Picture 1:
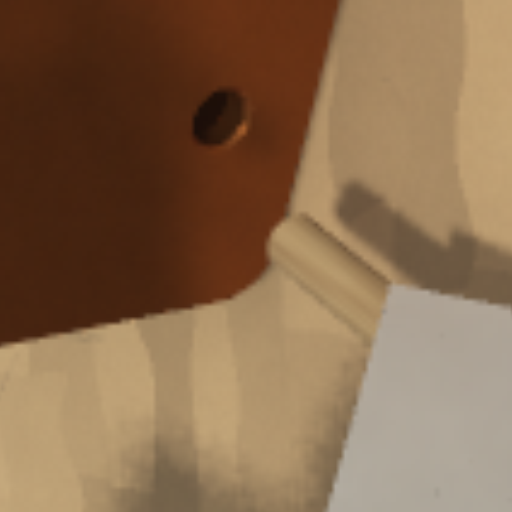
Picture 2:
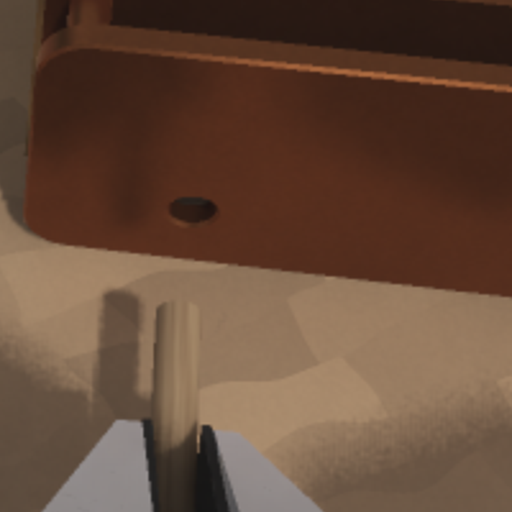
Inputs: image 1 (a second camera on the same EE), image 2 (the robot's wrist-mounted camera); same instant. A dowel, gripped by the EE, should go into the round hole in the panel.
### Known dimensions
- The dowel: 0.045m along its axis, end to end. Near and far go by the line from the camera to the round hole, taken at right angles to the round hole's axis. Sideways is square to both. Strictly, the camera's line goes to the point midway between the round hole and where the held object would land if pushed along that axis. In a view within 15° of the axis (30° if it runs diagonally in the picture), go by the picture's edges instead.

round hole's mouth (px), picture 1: (222, 120)
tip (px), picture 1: (291, 239)
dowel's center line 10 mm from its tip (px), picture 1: (361, 298)
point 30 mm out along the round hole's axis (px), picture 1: (427, 279)
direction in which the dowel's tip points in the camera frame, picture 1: [-0.64, -0.53, 0.55]
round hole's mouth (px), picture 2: (192, 212)
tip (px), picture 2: (178, 312)
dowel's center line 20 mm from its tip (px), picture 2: (172, 470)
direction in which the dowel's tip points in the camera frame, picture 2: [0.14, -0.83, 0.54]
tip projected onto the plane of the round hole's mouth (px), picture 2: (183, 187)
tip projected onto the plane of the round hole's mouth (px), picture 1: (173, 144)
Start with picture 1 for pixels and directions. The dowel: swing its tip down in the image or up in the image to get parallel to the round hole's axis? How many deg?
down, 0.6°
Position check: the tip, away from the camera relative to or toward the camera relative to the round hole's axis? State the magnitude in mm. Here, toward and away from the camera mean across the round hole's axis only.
toward, 3.2 mm
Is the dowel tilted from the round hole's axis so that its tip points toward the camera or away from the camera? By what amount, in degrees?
away, 0.9°
